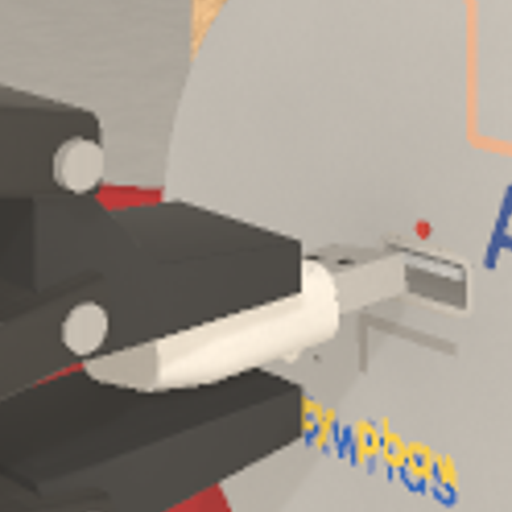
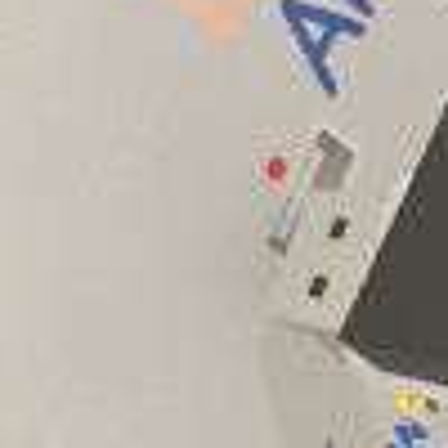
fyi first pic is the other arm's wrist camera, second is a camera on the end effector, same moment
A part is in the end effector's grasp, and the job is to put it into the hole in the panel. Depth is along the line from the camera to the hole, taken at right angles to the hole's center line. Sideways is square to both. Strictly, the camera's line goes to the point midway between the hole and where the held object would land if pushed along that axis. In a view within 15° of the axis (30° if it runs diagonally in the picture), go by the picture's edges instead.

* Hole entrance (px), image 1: (424, 275)
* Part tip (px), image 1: (370, 267)
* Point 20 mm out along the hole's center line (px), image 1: (293, 322)
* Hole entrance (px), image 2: (311, 198)
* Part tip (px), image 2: (301, 258)
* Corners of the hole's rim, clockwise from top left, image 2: (322, 126), (355, 155), (301, 271), (266, 244)
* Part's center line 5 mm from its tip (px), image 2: (340, 266)
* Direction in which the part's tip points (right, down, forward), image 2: [-0.58, -0.02, 0.82]
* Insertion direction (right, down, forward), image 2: [-0.59, 0.02, 0.81]
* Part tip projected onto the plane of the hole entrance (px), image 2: (283, 256)
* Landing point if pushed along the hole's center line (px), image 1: (385, 261)
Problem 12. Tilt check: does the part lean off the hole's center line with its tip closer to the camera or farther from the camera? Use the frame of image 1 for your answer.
Closer
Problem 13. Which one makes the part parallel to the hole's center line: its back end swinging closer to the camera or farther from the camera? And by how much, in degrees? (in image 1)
Closer, 2 deg
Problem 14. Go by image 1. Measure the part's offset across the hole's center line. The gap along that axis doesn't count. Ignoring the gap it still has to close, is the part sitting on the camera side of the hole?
No
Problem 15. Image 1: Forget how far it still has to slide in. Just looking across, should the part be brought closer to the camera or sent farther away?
closer
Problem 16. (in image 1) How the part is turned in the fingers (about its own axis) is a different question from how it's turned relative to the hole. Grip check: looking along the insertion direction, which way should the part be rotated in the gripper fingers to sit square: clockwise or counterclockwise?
Clockwise
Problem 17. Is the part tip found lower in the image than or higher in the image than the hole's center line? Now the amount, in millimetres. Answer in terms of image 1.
Higher, 2.8 mm
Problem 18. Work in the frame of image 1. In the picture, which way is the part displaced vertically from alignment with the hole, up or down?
Up
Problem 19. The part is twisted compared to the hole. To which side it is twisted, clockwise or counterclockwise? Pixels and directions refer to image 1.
Counterclockwise
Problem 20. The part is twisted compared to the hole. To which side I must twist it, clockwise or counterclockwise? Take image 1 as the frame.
Clockwise
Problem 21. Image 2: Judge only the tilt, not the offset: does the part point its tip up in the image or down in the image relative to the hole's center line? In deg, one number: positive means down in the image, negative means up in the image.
-2
